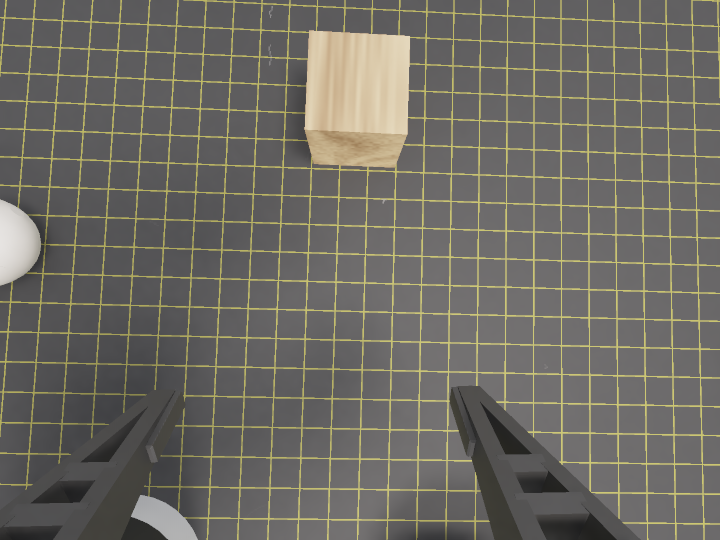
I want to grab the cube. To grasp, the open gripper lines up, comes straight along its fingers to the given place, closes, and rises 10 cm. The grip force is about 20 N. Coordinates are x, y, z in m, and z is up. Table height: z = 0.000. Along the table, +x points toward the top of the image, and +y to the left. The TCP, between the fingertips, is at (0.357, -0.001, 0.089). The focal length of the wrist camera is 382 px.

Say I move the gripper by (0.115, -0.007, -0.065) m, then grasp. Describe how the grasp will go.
It's held firmly, and lifts cleanly.

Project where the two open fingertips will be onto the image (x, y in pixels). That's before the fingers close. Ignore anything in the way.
(276, 64) and (420, 66)

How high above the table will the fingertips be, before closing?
0.024 m

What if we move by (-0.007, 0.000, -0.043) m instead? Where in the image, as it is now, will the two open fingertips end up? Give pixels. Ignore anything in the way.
(239, 381) and (416, 379)

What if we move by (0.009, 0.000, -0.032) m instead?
(229, 338) and (422, 336)

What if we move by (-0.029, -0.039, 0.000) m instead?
(359, 531) and (623, 525)

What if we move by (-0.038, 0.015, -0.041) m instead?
(187, 483) and (371, 479)

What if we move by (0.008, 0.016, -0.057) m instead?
(207, 332) and (367, 331)

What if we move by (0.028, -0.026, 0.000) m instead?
(305, 271) and (561, 270)
